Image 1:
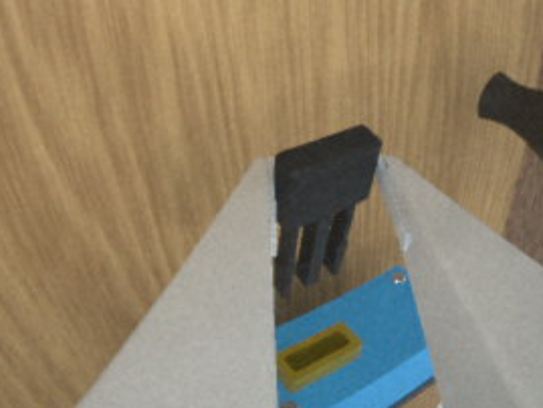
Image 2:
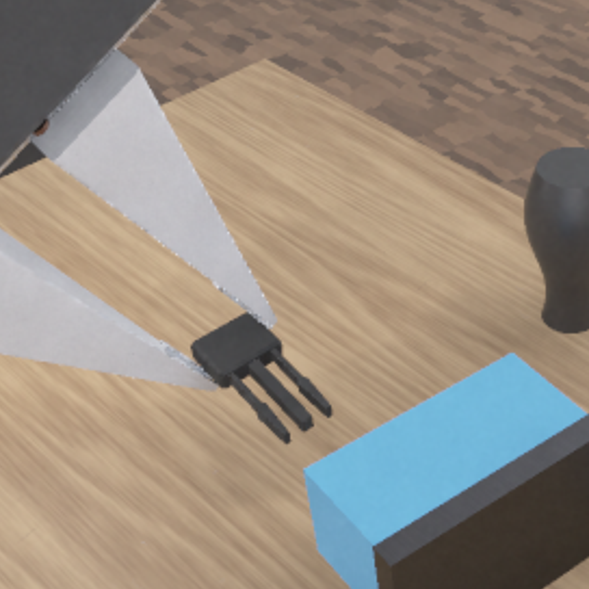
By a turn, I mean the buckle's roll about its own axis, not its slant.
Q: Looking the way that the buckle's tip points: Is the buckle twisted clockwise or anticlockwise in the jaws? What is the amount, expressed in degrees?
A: anticlockwise, 28°

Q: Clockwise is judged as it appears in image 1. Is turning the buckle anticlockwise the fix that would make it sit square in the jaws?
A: no

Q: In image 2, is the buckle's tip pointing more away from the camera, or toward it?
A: toward
